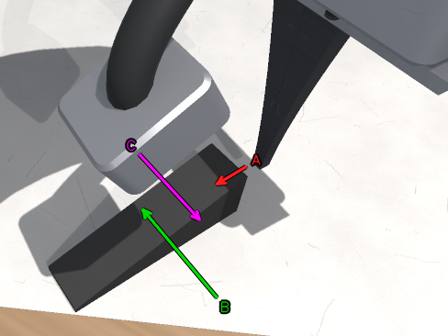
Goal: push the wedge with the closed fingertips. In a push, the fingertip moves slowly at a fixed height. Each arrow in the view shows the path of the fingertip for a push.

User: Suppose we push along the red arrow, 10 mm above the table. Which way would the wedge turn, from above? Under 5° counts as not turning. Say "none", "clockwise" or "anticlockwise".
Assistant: none
